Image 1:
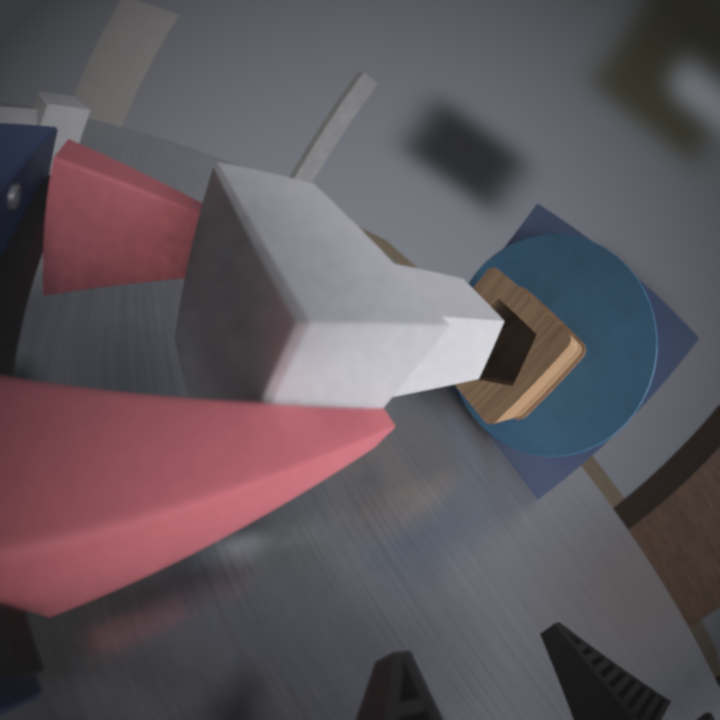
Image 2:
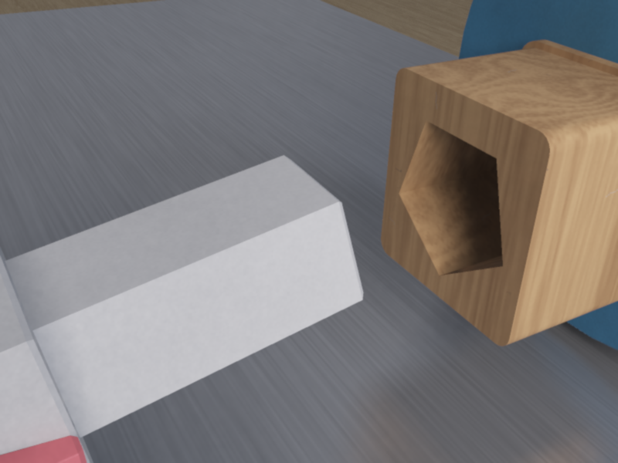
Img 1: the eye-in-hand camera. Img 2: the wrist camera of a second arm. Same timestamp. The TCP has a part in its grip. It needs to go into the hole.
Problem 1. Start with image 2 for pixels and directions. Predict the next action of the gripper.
Swing the part's back end 8 degrees toward the top of the picture and 4 degrees nearer to the camera, pivoting on its tip. Twist it 3 degrees anticlockwise, as seen from its back end. Then guide it straight in.
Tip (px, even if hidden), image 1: (459, 330)
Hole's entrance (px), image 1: (493, 344)
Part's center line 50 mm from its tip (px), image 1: (366, 330)
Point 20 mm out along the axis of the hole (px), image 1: (477, 339)
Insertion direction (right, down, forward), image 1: [0.70, 0.08, 0.71]
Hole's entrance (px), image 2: (449, 203)
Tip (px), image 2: (319, 233)
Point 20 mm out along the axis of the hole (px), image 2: (388, 220)
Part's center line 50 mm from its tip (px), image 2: (122, 319)
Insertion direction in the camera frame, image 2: [0.87, -0.23, 0.44]
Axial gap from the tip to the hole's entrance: 0.0404 m
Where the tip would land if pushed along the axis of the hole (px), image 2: (450, 198)
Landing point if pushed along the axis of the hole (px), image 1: (495, 341)
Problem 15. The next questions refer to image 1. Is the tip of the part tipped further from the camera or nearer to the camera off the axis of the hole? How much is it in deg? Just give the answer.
Nearer, 3 degrees
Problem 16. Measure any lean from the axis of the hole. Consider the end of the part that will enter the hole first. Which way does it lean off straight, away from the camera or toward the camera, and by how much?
Toward the camera, 3°
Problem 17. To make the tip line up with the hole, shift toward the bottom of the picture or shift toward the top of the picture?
Down
